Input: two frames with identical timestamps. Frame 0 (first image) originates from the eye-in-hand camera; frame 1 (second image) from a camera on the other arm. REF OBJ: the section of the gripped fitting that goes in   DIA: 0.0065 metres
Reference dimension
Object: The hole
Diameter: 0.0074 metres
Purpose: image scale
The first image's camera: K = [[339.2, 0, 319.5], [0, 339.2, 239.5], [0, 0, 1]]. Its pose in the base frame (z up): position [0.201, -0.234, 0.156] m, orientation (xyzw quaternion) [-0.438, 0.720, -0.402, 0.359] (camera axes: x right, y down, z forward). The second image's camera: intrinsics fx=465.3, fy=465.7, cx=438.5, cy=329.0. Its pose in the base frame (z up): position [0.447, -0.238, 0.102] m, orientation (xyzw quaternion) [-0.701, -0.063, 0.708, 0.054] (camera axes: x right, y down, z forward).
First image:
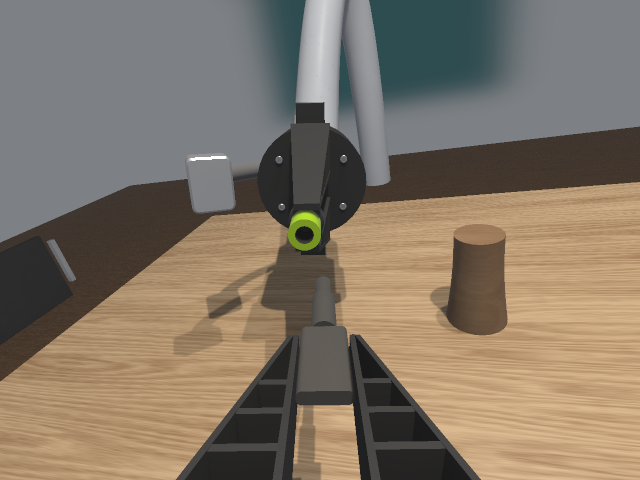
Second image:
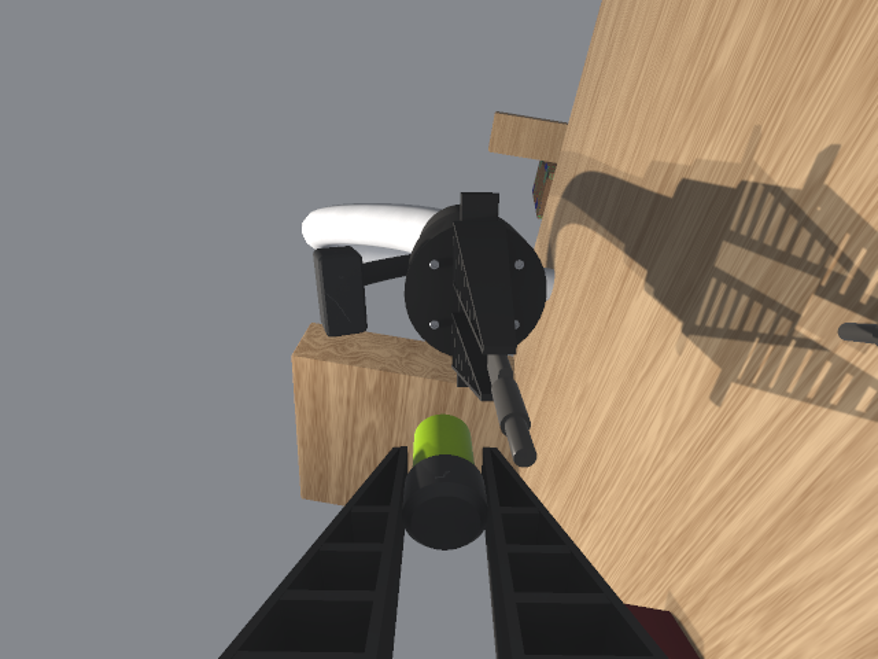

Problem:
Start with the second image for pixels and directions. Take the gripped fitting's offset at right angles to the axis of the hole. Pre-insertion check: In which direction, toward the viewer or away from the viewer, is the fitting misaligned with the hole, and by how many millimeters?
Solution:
Away from the viewer, 12 mm
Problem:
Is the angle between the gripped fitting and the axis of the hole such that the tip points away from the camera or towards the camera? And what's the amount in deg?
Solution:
0 deg
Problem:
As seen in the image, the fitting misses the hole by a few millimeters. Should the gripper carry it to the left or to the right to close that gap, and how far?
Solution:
To the left, 20 mm
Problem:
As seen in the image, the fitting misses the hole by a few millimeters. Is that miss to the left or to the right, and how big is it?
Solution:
To the right, 20 mm
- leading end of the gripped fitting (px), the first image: (323, 282)
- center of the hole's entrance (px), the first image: (304, 235)
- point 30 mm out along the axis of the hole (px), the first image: (300, 264)
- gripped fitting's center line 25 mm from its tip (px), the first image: (323, 313)
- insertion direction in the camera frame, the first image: [0.00, -0.35, 0.94]
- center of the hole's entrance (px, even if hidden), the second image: (442, 438)
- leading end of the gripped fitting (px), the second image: (525, 458)
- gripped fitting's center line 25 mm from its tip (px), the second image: (510, 407)
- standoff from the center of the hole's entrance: 2 mm
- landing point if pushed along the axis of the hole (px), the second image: (526, 463)
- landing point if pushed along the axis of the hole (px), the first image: (323, 280)
